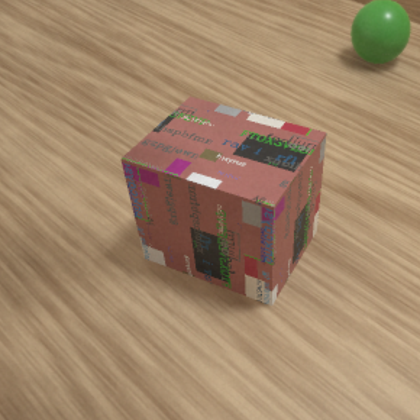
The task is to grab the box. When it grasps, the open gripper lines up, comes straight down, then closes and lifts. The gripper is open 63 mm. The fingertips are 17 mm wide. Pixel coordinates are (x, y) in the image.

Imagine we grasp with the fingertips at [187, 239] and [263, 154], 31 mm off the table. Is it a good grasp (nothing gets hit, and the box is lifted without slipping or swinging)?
Yes.
